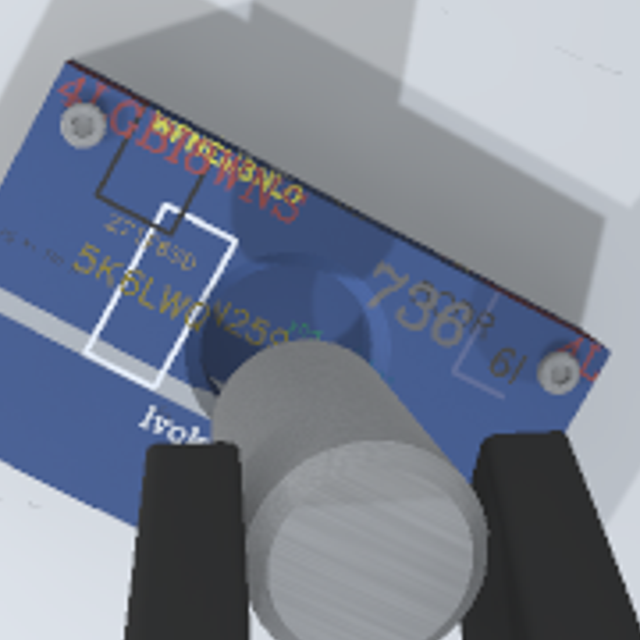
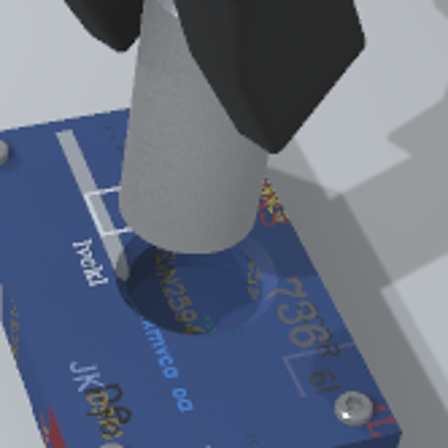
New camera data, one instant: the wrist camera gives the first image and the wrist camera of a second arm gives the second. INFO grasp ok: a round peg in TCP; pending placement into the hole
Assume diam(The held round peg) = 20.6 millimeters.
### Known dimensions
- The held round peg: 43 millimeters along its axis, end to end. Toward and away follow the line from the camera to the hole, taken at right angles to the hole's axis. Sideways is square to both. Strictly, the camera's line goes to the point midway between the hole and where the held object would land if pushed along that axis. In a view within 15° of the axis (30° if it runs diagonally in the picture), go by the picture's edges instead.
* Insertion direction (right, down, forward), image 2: [-0.02, 0.65, 0.76]
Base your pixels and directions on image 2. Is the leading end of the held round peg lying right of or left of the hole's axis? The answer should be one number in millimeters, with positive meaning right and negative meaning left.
-2.6
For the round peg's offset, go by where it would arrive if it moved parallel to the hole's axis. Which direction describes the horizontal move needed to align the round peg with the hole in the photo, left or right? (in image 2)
Right
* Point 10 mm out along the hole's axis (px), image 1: [297, 376]
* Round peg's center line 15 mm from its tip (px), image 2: [198, 138]
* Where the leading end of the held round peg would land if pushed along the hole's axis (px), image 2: [178, 288]
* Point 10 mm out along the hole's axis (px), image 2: [201, 230]
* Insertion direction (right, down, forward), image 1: [0.00, -0.06, 1.00]
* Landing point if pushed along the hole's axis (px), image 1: [287, 384]
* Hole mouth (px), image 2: [196, 275]
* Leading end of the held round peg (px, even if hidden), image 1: [301, 425]
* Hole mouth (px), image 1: [288, 353]
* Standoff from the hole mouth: 16.0 mm
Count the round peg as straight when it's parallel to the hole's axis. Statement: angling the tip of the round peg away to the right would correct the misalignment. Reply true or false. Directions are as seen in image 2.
true
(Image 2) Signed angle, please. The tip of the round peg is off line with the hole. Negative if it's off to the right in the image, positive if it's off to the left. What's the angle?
3°
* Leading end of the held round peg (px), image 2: [185, 214]
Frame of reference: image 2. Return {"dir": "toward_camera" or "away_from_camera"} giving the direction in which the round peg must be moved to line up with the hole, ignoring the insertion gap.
{"dir": "away_from_camera"}
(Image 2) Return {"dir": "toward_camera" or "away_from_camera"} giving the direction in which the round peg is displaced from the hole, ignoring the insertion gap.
{"dir": "toward_camera"}
